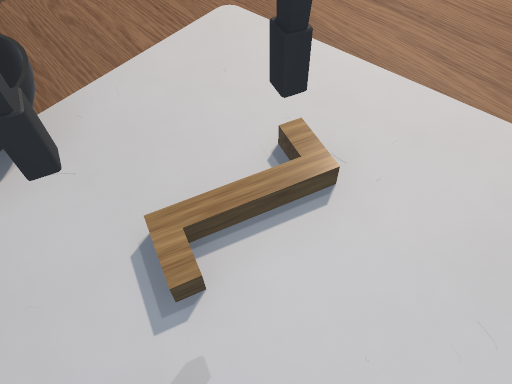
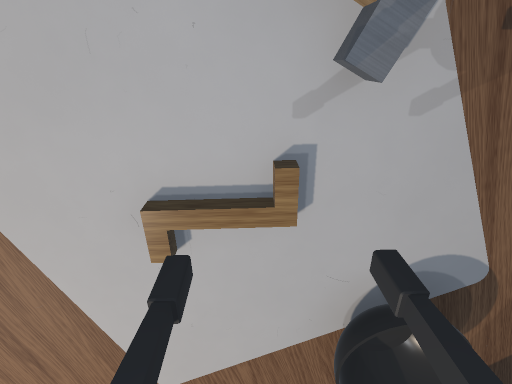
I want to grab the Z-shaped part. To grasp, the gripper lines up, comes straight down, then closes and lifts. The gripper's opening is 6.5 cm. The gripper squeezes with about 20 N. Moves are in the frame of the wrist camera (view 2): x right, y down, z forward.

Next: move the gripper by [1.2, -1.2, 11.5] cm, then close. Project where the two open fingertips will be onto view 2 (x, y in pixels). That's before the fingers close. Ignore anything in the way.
[241, 211] and [326, 209]

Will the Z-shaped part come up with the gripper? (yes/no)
no

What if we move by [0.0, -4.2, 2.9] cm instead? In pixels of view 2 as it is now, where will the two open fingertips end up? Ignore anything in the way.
[206, 159] and [345, 155]

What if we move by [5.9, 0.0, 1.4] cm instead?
[342, 256] and [498, 252]
